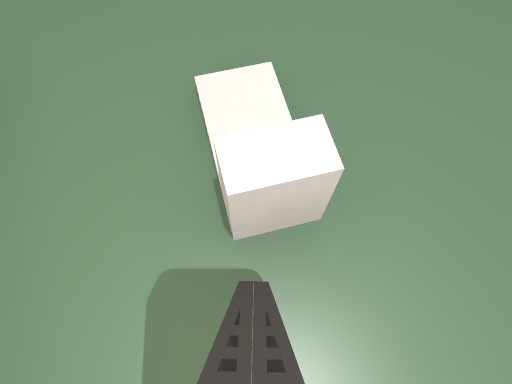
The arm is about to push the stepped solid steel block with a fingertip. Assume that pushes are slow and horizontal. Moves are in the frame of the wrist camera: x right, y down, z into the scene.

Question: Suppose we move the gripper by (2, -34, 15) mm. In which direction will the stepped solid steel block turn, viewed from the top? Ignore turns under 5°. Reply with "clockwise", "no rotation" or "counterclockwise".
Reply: no rotation

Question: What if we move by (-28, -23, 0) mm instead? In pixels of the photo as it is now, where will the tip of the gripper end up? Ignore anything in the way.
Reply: (154, 209)
